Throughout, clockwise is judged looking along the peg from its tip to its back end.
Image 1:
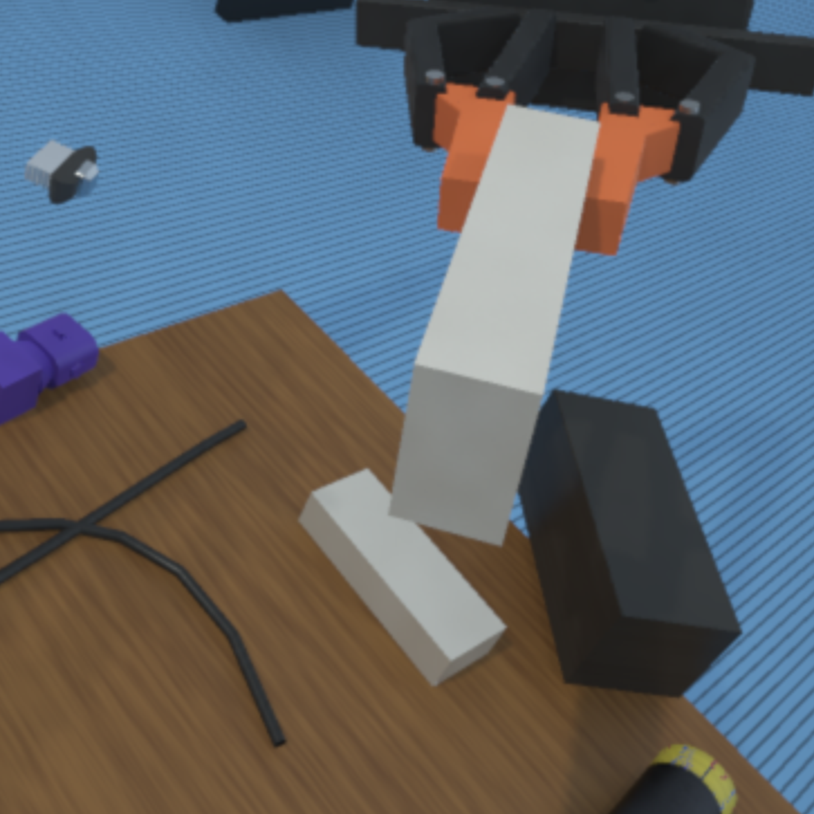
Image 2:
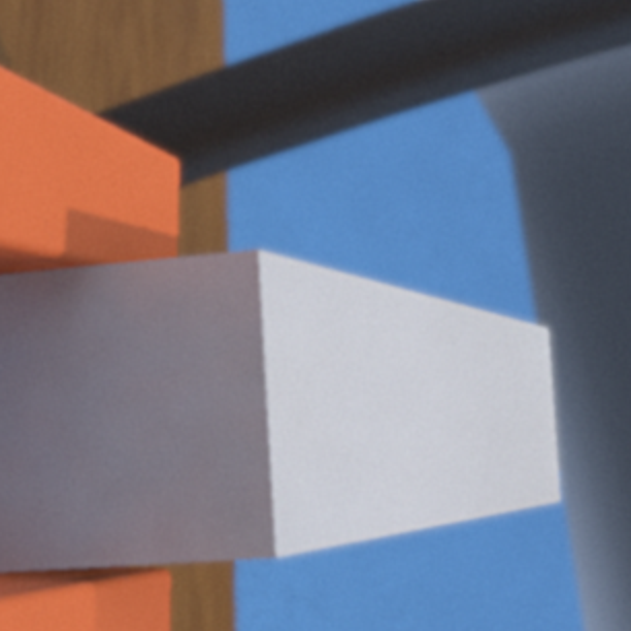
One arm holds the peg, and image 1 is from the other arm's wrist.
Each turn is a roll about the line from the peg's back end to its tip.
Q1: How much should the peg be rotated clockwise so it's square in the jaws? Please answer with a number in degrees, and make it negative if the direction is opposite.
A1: -4
